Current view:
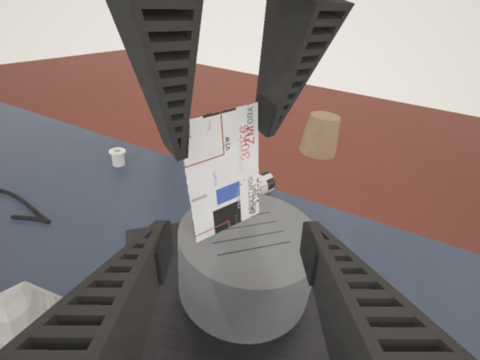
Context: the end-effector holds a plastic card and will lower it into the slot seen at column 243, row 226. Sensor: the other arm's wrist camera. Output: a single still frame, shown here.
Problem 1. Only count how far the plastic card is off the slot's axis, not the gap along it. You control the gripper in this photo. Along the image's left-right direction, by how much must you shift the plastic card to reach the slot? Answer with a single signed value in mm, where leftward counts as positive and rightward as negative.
-10.6 mm
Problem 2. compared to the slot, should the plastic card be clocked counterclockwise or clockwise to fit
clockwise
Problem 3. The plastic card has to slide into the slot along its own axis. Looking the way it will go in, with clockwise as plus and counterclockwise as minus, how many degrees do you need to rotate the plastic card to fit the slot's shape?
+16°
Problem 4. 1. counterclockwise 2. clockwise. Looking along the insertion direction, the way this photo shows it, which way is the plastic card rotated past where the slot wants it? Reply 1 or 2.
1
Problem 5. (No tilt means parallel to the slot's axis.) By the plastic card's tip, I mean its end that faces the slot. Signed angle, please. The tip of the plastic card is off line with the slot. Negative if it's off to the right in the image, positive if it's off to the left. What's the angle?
-7°
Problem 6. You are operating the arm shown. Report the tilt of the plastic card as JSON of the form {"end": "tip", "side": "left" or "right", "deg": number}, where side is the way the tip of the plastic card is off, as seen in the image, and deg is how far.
{"end": "tip", "side": "right", "deg": 7}
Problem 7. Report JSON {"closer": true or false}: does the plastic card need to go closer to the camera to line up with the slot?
{"closer": false}
